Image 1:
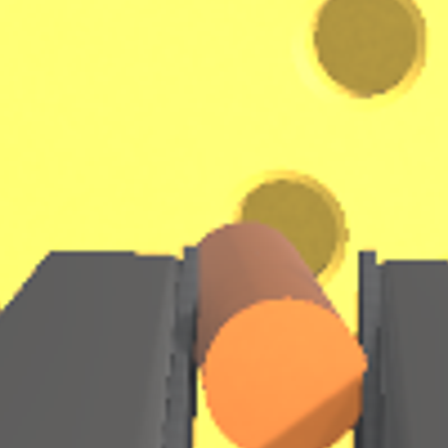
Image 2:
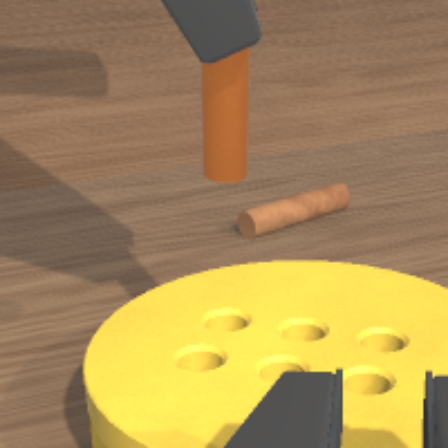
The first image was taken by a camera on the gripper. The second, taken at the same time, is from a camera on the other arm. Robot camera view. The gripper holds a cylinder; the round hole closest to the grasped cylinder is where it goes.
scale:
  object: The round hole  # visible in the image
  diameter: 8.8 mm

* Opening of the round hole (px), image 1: (281, 235)
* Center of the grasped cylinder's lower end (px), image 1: (243, 283)
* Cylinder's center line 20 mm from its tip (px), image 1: (261, 325)
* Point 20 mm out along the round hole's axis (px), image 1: (248, 270)
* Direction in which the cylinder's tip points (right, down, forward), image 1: [0.01, -0.14, 0.99]
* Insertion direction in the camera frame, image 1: [0.19, -0.16, 0.97]
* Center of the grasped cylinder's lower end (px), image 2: (225, 171)
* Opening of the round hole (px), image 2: (226, 319)
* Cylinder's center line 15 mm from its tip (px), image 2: (225, 96)
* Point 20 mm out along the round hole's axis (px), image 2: (222, 229)
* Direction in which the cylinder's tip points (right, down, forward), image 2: [-0.06, 0.73, 0.68]
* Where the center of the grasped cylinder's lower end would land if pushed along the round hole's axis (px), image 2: (230, 322)
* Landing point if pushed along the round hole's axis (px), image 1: (297, 225)

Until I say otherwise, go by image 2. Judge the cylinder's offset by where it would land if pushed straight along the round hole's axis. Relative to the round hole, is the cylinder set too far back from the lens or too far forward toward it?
Too far forward toward the lens, 1.2 mm.

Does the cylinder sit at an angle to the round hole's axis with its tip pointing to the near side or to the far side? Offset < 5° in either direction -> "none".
Far side

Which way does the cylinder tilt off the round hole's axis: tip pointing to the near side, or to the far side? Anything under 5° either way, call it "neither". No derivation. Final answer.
Far side

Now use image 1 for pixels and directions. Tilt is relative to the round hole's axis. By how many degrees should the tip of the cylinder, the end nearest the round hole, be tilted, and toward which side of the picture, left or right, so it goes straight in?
11° to the right
